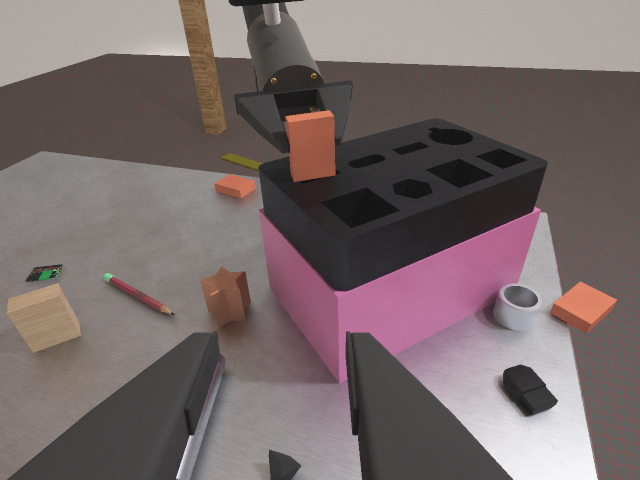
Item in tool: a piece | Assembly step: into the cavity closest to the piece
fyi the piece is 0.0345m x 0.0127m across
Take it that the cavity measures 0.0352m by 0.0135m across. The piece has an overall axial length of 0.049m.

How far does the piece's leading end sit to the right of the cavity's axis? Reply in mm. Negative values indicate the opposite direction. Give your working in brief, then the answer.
Leading end at (313, 175), cavity at (318, 175)
Gap along the axis ≈ 0.6 mm
Pushed straight in, it lands at (313, 175)
Its miss has a component of 5.2 px to the left
Scale that way ≈ 1.22 px/mm
Offset = 5.2 / 1.22 = 4.3 mm
Answer: -4.3
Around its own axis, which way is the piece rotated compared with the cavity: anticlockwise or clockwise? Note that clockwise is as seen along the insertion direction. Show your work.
Across its leading end, its midline runs from (292, 178) to (333, 171)
Matched to the cavity, that would run from (294, 180) to (331, 169)
So it's rolled about 16° clockwise
Answer: Clockwise
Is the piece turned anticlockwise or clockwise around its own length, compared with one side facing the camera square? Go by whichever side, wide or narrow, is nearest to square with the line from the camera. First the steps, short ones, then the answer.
Across its leading end, its midline runs from (292, 178) to (333, 171)
Square to the camera, that would run from (292, 176) to (334, 173)
So it's rolled about 12° anticlockwise
Answer: Anticlockwise
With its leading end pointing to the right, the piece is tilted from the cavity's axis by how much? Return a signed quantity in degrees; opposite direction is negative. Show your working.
Leading end at (313, 175)
30 mm back along its center line: (311, 140)
If it were straight, that would be at (311, 140)
The difference has a component of 0.3 px to the left
At about 1.29 px/mm, that's 0.3 / 1.29 = 0.2 mm
Its top leans asin(0.2 / 30) = 0° that way
Answer: 0
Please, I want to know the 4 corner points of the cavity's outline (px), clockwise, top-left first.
(295, 177), (332, 166), (340, 172), (303, 184)
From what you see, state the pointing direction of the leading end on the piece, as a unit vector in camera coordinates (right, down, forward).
[0.04, 0.79, 0.61]
